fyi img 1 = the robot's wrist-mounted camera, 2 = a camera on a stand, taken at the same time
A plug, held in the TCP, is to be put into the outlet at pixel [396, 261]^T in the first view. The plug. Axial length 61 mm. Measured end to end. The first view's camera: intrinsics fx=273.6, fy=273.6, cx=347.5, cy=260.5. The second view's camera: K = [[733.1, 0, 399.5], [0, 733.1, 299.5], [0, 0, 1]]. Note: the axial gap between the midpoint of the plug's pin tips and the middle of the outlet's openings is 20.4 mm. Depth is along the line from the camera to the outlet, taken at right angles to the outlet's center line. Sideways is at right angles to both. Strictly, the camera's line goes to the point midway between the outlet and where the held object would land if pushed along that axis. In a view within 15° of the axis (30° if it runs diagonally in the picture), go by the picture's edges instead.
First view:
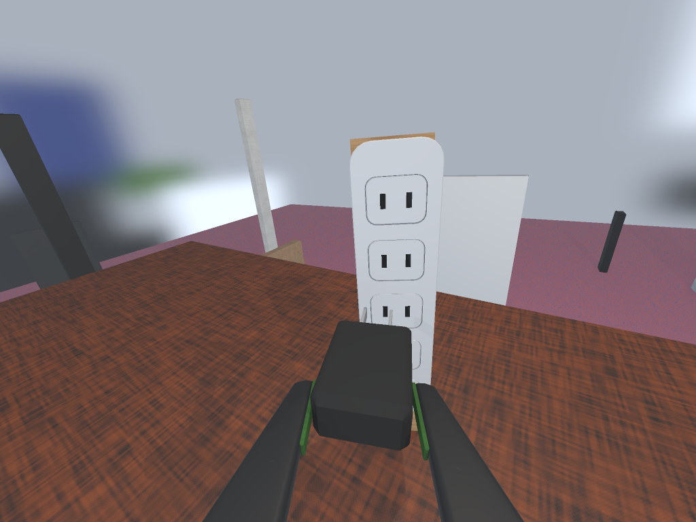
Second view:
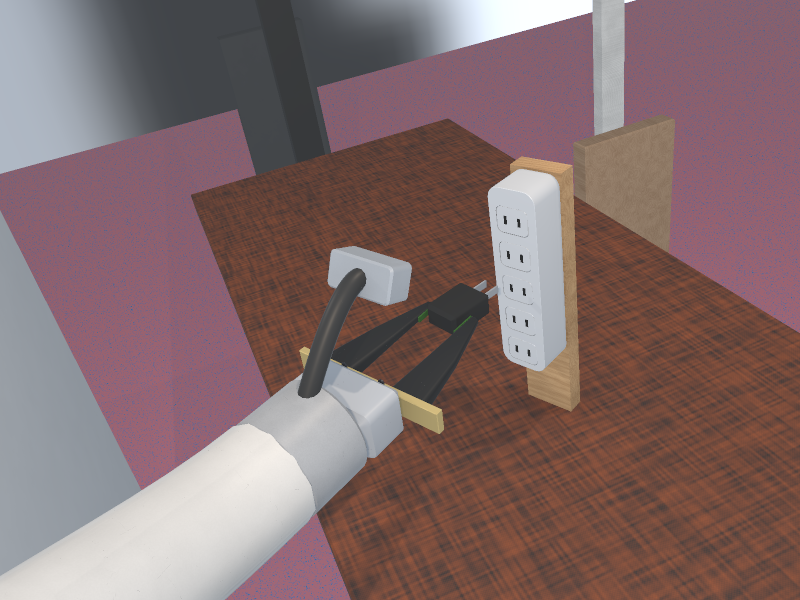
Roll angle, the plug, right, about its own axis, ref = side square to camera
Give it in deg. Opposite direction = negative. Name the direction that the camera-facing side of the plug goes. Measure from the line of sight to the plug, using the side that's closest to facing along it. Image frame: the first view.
-7
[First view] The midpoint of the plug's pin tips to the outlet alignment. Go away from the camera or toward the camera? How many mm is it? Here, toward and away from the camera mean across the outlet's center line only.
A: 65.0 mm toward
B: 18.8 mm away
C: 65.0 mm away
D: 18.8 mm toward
D
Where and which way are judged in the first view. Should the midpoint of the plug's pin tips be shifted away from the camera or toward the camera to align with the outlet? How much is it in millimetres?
toward, 18.8 mm
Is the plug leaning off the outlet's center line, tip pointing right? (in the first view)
yes
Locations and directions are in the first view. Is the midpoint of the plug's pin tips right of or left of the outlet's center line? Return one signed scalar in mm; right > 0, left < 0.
-11.2
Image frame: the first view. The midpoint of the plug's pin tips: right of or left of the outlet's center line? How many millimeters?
left, 11.2 mm
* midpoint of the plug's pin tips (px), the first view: [378, 313]
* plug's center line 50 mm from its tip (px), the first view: [363, 398]
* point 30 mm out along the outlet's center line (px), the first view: [400, 288]
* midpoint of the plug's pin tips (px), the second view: [491, 285]
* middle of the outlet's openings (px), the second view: [514, 256]
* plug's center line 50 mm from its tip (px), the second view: [449, 315]
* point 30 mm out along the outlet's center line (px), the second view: [493, 274]
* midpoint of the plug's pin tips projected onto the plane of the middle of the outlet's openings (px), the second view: [506, 274]
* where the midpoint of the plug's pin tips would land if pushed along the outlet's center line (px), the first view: [377, 292]
